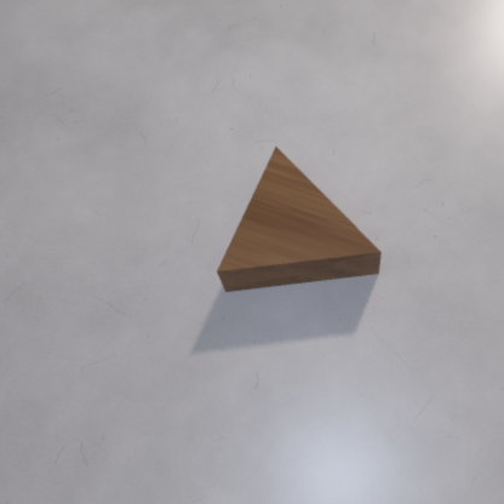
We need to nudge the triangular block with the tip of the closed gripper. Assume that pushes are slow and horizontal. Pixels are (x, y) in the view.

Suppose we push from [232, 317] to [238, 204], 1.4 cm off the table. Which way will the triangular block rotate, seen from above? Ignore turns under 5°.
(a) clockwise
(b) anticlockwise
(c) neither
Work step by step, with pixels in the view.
In the view, it goes mostly up.
The center of mass is at [293, 233].
The push's line passes left of the center of mass.
Pushing up, left of the center of mass, turns it clockwise.
Answer: a
